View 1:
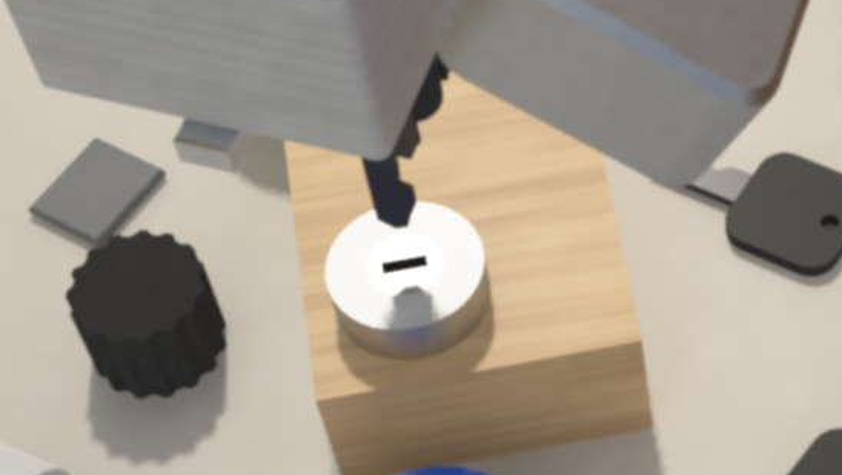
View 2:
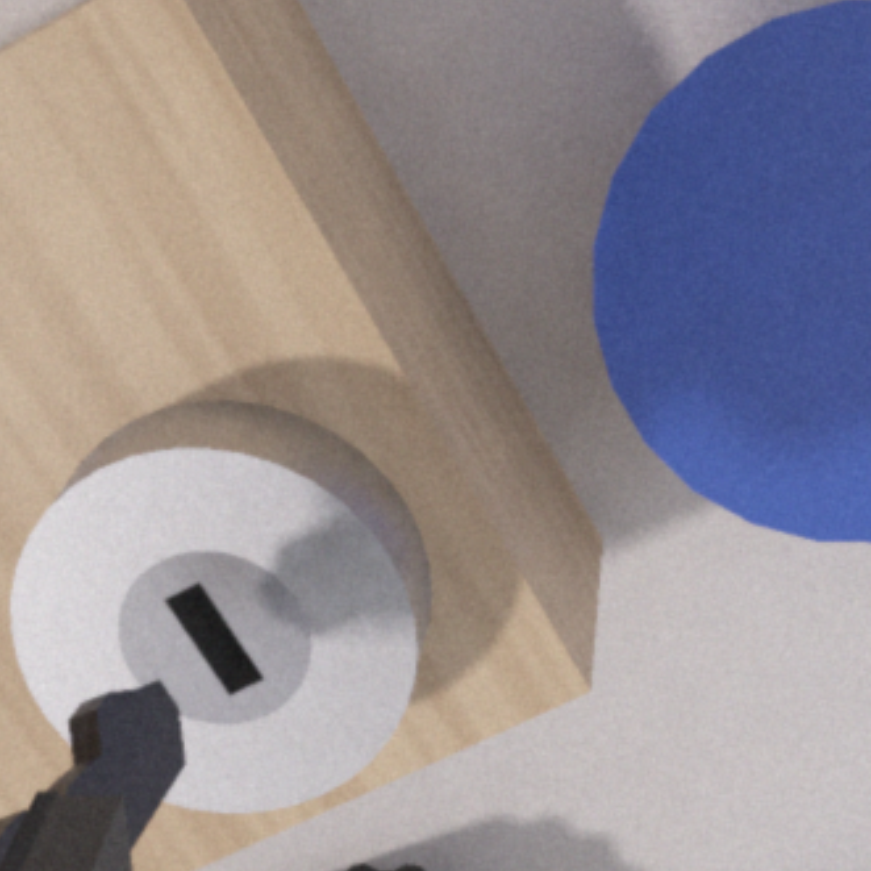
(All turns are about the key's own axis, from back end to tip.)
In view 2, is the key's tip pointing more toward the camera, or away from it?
away

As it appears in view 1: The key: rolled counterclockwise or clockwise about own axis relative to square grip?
counterclockwise

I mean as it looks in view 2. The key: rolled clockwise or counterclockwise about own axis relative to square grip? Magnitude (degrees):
counterclockwise, 27 deg

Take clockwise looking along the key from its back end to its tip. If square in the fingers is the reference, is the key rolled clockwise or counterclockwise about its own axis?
counterclockwise
